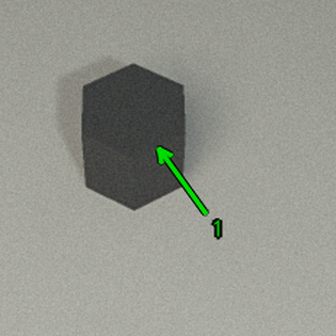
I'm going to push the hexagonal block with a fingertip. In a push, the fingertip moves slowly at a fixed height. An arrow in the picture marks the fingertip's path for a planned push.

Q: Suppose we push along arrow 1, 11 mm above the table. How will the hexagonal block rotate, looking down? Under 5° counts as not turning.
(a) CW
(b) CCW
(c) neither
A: b
